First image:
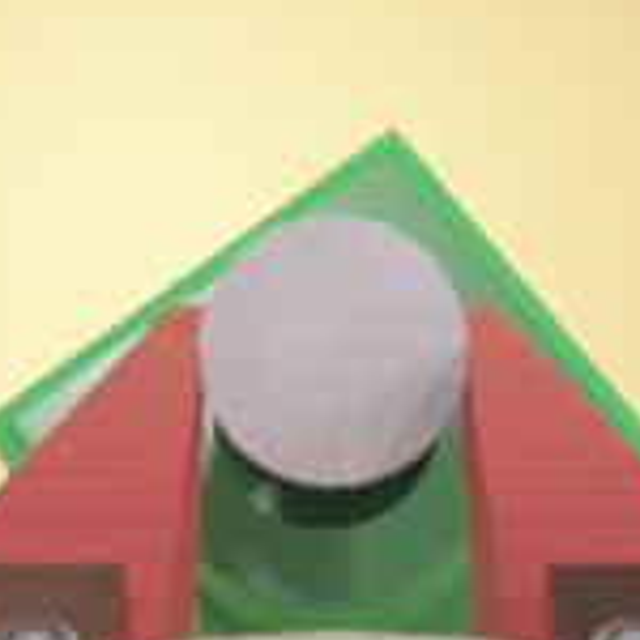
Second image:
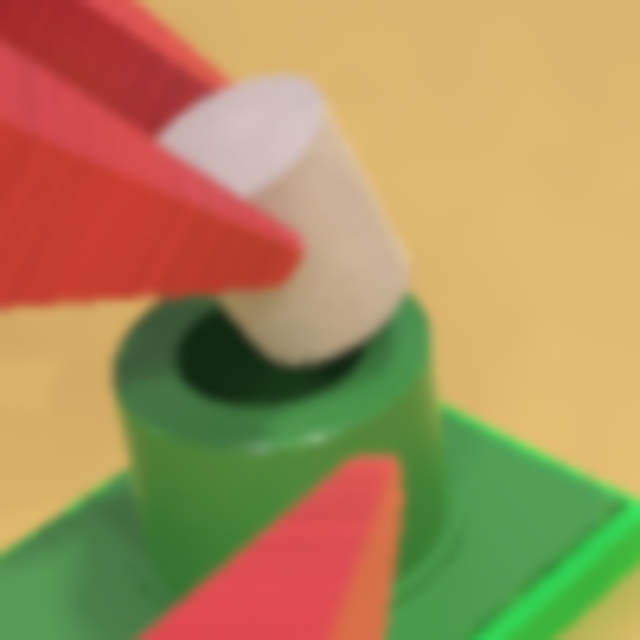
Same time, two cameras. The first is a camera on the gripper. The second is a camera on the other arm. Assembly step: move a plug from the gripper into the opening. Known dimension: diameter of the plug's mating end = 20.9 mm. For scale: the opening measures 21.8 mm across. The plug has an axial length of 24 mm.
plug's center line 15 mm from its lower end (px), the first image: (331, 339)
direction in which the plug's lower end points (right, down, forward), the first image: [-0.02, 0.05, 1.00]
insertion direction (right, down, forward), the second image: [0.01, 0.84, 0.55]
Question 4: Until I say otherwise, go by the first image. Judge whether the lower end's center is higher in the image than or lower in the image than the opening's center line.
higher
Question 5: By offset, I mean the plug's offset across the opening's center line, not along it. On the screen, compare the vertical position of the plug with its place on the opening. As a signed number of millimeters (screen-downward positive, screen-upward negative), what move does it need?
+7.3 mm
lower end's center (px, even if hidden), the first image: (328, 325)
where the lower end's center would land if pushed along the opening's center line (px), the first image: (328, 341)
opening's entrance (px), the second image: (272, 346)
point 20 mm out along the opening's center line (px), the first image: (326, 359)
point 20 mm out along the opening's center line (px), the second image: (249, 198)
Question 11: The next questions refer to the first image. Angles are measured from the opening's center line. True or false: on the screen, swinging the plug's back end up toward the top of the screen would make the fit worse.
False
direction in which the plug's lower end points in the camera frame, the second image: [0.34, 0.71, 0.61]
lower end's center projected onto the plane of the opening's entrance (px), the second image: (337, 336)
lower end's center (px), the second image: (332, 299)
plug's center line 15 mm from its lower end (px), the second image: (268, 204)
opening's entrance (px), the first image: (326, 415)
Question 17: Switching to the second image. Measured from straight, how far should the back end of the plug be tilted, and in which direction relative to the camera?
1.8°, away from the camera
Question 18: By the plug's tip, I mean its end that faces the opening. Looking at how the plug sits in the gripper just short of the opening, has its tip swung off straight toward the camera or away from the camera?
Its tip has swung 1.8° away from the camera.
